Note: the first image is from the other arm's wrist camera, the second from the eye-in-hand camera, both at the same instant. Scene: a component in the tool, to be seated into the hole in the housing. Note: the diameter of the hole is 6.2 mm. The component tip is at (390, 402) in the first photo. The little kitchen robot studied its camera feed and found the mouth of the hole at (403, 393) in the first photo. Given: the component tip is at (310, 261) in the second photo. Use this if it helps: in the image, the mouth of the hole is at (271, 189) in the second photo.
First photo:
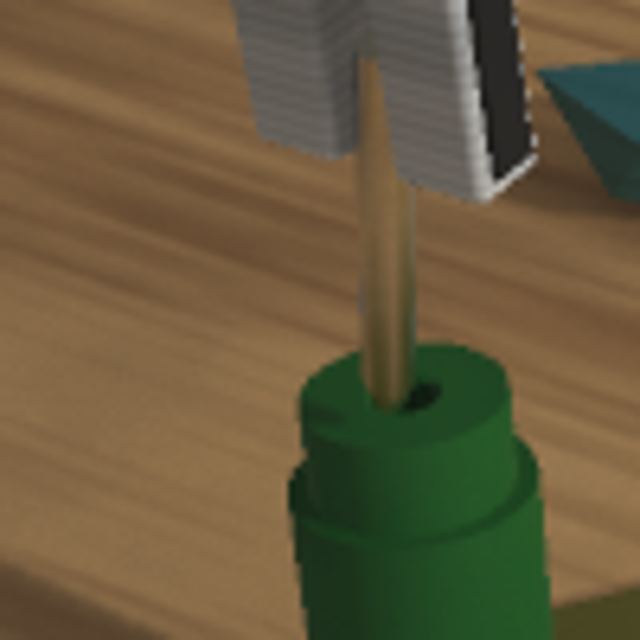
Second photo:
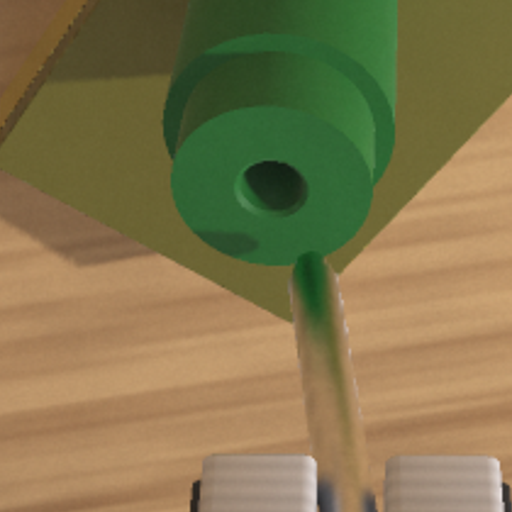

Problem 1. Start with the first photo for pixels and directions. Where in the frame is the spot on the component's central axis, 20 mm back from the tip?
(386, 215)
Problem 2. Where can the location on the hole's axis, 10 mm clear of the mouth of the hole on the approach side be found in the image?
(392, 296)
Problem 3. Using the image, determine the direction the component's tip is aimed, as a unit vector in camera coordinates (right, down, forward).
[-0.01, 0.78, 0.62]
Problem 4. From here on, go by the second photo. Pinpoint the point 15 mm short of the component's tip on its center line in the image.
(328, 379)
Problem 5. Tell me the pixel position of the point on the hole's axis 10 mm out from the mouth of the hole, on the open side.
(262, 257)
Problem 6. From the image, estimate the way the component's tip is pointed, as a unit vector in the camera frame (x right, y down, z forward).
[-0.11, -0.69, 0.71]
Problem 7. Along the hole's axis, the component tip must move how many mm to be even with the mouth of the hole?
3.3 mm
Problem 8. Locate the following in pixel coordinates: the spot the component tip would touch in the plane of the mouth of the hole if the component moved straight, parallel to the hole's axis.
(312, 239)
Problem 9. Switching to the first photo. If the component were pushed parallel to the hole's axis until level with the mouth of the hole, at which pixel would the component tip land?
(393, 434)
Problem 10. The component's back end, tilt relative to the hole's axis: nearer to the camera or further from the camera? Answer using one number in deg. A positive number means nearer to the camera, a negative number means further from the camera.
+9
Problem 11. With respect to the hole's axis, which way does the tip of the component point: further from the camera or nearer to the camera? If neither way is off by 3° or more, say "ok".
Further
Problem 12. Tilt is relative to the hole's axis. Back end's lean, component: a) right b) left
a
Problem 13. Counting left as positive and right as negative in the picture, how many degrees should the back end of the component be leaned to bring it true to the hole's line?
4°
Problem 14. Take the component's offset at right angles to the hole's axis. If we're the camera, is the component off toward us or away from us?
toward us
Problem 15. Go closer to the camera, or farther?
Farther.
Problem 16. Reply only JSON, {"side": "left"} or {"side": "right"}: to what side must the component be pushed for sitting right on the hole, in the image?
{"side": "right"}
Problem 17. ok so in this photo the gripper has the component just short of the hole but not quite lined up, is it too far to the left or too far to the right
too far to the left
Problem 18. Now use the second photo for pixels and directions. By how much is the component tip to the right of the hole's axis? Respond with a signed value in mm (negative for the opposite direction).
+4.4
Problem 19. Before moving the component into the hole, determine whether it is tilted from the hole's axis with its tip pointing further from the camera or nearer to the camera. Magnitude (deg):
Nearer, 3°
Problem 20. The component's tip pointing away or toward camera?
toward
